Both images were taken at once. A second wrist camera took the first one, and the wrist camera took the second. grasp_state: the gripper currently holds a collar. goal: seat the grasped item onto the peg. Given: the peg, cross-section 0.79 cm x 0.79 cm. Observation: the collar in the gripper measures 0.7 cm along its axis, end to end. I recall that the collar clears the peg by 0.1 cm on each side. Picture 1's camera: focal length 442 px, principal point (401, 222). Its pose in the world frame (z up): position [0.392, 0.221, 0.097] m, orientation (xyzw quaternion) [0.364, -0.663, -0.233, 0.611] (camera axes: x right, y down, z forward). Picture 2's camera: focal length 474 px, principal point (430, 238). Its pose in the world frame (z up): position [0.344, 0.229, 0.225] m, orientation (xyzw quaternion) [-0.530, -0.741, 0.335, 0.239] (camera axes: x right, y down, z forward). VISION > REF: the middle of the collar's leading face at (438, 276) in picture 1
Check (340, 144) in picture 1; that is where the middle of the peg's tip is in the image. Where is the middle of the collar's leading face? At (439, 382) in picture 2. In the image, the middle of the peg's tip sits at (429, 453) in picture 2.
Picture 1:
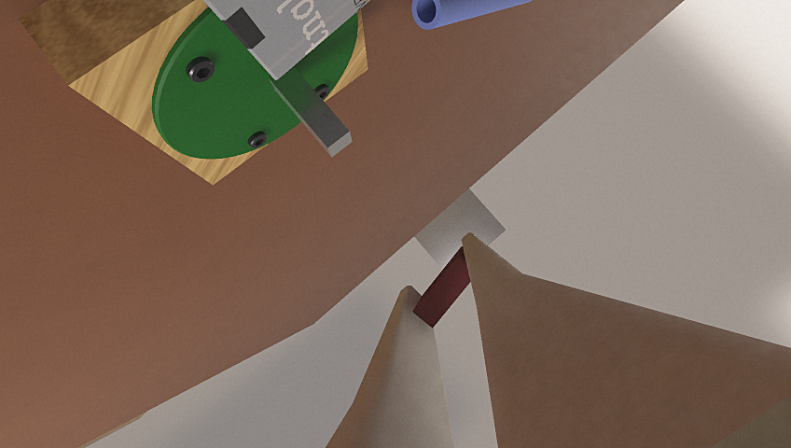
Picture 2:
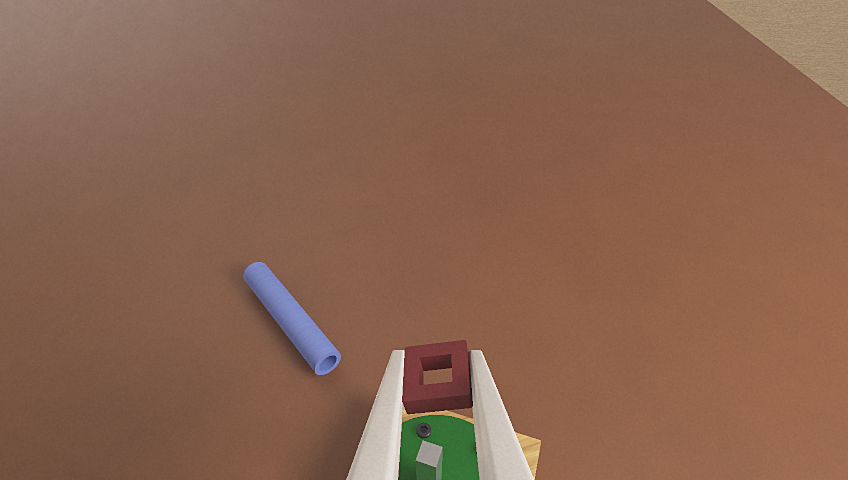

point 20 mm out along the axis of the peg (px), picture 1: (384, 195)
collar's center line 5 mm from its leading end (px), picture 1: (452, 288)
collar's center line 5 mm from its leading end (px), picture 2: (436, 372)
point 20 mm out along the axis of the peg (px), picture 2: (429, 427)
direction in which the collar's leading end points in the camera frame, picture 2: [0.18, 0.78, 0.59]
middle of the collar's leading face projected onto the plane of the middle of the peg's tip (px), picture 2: (437, 453)
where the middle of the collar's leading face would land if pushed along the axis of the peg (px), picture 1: (333, 152)

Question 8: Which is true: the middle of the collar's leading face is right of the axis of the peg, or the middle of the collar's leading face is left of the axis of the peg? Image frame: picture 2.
right

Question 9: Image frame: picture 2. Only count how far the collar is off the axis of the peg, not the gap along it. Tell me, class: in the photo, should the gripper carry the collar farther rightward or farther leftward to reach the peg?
It should carry it farther leftward.

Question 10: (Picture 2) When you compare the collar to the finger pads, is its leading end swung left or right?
right

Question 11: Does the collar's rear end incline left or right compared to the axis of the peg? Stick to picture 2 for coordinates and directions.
left

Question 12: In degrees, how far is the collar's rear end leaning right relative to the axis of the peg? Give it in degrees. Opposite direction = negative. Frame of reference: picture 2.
-11

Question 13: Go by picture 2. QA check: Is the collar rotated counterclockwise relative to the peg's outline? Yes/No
Yes

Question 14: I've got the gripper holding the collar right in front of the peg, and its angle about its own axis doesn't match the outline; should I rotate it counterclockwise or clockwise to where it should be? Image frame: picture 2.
Rotate it 19° clockwise.

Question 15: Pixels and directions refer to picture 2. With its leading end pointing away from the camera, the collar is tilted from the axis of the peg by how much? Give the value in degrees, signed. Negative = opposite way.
-4

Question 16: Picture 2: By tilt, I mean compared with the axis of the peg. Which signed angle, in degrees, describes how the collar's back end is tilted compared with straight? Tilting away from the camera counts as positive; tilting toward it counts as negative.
+4°

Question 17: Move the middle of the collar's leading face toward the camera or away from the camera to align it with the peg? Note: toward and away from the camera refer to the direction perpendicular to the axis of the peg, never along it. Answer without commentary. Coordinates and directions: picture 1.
toward

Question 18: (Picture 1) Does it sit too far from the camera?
Yes.

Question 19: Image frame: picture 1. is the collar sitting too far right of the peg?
no
